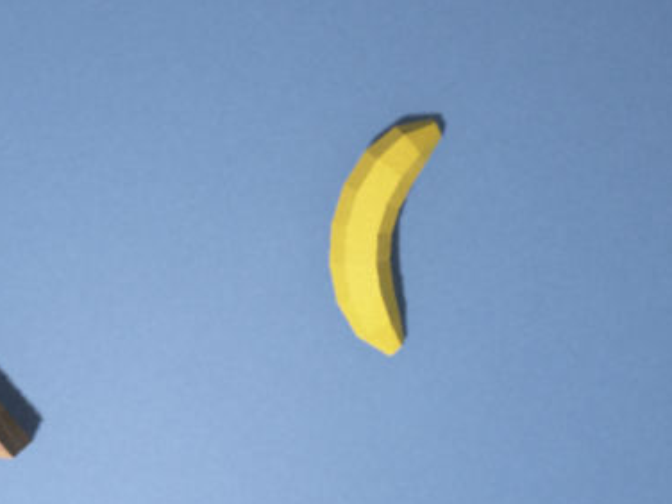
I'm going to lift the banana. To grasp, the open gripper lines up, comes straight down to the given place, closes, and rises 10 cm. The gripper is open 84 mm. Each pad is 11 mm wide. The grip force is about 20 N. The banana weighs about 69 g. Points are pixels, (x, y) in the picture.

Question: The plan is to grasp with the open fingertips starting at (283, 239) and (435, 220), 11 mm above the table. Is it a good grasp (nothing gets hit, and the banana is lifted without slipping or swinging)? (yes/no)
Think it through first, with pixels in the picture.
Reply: Way in: clear.
The fingers overlap it by 18 mm from their tips.
Width at the pads: 36 mm
Once gripped, the pads press on it about 10° from head-on.
Weight: about 69 g
Center of mass: (374, 230), 7 mm horizontally from the middle of where it's gripped
The pads can hold that.
Answer: yes
